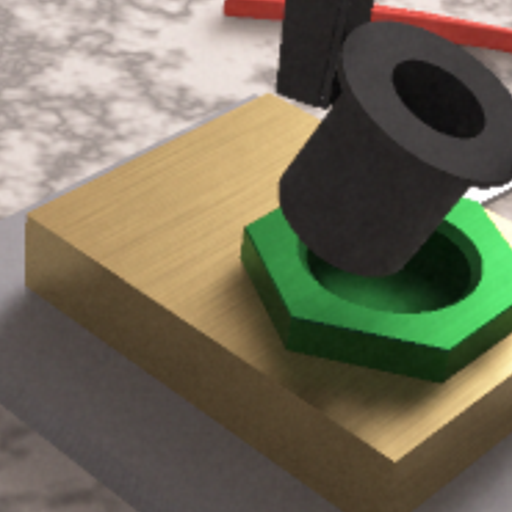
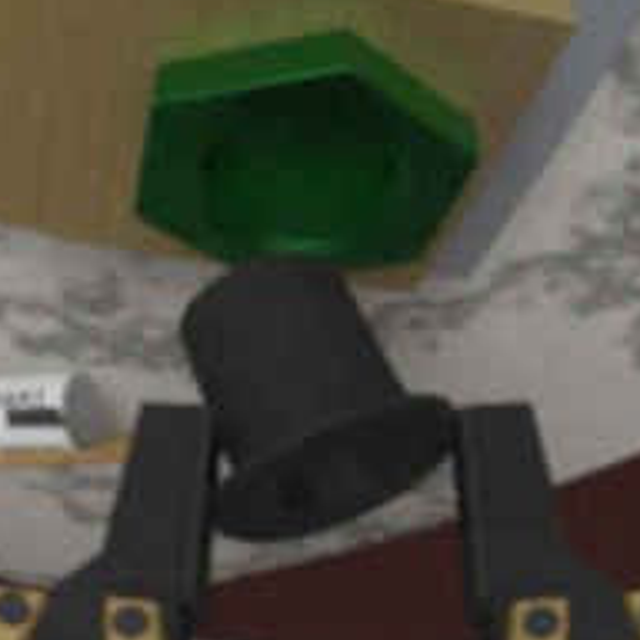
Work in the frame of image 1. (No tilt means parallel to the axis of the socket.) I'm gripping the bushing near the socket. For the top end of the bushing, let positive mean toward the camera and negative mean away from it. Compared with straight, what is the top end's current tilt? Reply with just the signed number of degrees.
4
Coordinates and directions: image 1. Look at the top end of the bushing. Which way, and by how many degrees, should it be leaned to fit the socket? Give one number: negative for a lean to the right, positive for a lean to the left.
+23°
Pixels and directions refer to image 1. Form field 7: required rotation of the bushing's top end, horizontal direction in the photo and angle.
Left, 23°
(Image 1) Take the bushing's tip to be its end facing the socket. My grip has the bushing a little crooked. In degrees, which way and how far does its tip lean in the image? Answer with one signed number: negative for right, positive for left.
23°
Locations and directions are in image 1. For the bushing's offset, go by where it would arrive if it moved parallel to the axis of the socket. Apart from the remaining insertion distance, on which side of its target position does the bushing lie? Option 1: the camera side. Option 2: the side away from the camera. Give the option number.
1
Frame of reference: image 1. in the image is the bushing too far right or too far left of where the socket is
too far left
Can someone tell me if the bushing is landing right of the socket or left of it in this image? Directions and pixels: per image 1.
It's landing left of it.
